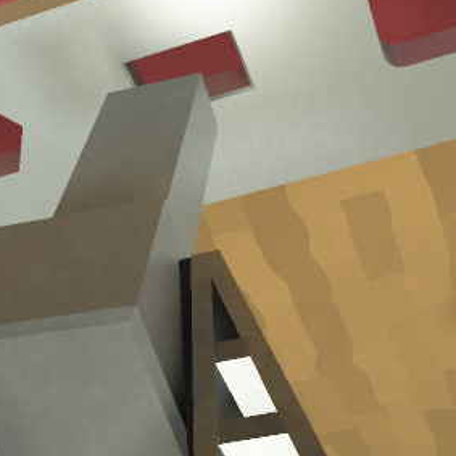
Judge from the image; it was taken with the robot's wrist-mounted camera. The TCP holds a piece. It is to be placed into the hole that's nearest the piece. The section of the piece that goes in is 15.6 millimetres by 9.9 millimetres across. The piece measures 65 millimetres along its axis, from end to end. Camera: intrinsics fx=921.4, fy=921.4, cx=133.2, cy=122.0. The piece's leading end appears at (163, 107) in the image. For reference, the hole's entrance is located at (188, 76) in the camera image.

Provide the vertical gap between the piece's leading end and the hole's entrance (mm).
5.6

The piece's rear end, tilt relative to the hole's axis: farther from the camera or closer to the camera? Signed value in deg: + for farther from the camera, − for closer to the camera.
-14

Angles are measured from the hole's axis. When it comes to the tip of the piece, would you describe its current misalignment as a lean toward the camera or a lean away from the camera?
Away

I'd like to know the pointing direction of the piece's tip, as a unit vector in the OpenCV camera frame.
[0.18, -0.48, 0.86]

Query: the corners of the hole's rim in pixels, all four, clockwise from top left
(124, 65), (229, 32), (251, 87), (151, 116)

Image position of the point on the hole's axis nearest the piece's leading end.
(190, 99)

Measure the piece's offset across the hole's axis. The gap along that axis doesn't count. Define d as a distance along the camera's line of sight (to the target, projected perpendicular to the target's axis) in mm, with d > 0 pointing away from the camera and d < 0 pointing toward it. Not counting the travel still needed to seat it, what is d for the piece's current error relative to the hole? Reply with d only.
1.6

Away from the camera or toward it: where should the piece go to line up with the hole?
Toward it

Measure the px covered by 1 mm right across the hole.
6.1

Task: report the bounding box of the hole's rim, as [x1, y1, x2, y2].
[124, 32, 251, 116]

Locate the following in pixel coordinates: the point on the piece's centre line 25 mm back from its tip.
(136, 193)

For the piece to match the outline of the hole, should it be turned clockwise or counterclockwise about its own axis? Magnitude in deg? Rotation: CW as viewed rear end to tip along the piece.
2° counterclockwise

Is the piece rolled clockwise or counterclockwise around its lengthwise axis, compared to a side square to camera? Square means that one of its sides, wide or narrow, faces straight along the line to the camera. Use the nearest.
Counterclockwise

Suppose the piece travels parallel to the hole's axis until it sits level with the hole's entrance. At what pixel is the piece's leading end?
(163, 85)

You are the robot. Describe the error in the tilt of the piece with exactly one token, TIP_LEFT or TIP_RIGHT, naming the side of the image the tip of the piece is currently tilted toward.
TIP_RIGHT

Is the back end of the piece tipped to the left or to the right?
left

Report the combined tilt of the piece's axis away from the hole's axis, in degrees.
17
